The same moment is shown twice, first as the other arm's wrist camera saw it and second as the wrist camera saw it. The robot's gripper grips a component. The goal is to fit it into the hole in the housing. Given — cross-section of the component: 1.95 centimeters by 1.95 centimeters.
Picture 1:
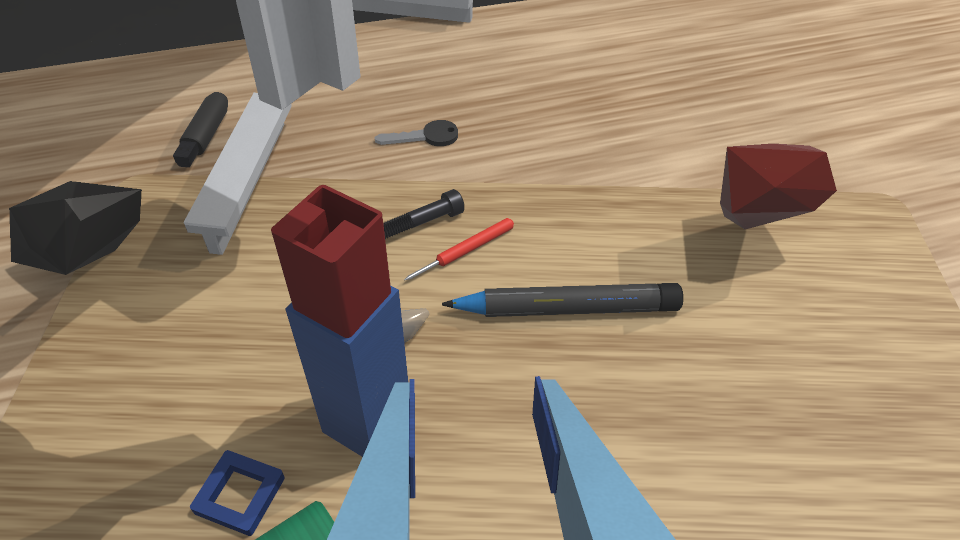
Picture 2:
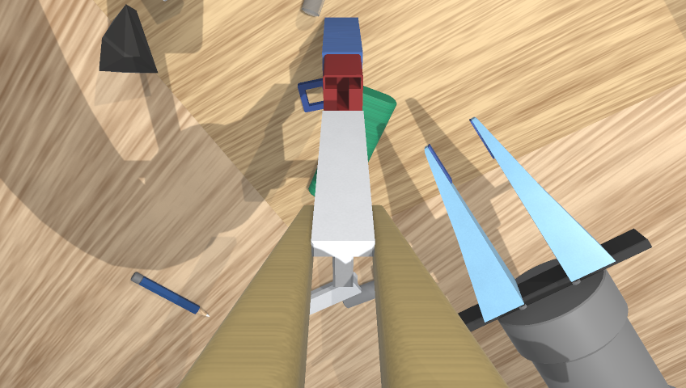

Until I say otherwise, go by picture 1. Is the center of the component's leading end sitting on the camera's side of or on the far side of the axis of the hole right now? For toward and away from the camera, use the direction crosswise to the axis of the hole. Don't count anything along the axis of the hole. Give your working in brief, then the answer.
Picture 1: tip at (300, 86), hole at (327, 221)
Picture 2: tip at (342, 128), hole at (343, 94)
Let g be the gap along the axis, d the offset away from picture 1's camera, and s the offset to the right in picture 1
s ≈ 0.1 mm
In picture 1 it looks 31.2 mm out along the axis: 0.71 g + 0.7 d = 31.2
In picture 2 it looks 16.5 mm out along the axis: 0.4 g - 0.64 d - 0.66 s = 16.5
Solving: g = 43.0 mm, d = 1.0 mm
=> Far side

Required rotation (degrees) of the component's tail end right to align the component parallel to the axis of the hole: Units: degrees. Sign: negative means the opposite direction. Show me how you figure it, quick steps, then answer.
Tip at (300, 86)
20 mm back along its center line: (285, 4)
If it were straight, that would be at (284, 5)
The difference has a component of 1.1 px right
At about 4.9 px/mm, that's 1.1 / 4.9 = 0.2 mm
Its tail end leans asin(0.2 / 20) = 1° that way, so its tip points left
=> -1
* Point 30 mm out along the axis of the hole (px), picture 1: (309, 134)
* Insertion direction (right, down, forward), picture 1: [-0.02, 0.64, 0.77]
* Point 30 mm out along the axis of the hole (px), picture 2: (343, 117)
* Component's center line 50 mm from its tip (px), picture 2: (342, 183)
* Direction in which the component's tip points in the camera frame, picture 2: [0.00, -0.56, 0.83]
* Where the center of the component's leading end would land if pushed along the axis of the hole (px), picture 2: (342, 93)
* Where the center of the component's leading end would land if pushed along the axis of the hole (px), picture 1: (327, 219)
